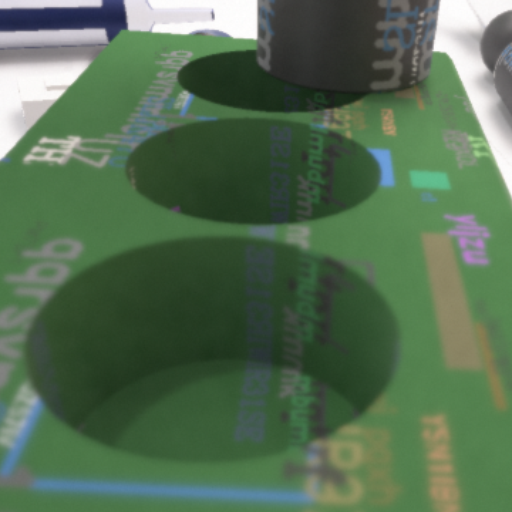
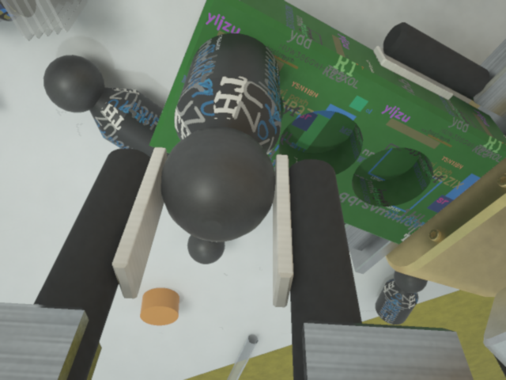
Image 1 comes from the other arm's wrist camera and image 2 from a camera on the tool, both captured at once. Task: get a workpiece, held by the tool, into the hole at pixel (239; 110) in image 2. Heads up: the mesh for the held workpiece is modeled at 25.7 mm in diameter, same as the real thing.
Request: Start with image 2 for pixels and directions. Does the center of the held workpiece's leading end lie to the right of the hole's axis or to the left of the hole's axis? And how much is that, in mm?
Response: left, 2.5 mm
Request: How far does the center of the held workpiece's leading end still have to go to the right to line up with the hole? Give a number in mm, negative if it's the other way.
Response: +2.5
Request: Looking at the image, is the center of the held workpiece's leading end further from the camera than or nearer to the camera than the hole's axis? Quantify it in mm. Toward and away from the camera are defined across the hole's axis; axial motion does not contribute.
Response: nearer, 11.0 mm
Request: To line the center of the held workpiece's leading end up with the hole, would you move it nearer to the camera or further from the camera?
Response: further
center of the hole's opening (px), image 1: (275, 77)
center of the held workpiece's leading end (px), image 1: (343, 66)
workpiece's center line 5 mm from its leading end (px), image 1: (345, 30)
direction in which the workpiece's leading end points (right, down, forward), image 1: [-0.06, 0.79, 0.61]
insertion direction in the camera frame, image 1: [-0.06, 0.79, 0.61]
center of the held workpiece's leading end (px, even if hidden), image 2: (235, 76)
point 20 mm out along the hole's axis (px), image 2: (234, 149)
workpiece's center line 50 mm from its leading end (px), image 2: (217, 197)
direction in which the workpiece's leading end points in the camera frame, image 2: [0.04, -0.68, 0.73]
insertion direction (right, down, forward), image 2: [0.04, -0.68, 0.73]
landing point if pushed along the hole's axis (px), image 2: (235, 76)
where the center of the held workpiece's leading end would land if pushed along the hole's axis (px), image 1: (343, 70)
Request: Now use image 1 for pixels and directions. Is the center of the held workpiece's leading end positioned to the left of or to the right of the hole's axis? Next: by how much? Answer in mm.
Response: right, 9.8 mm
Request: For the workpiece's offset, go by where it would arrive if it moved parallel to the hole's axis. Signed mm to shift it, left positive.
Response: 9.8 mm
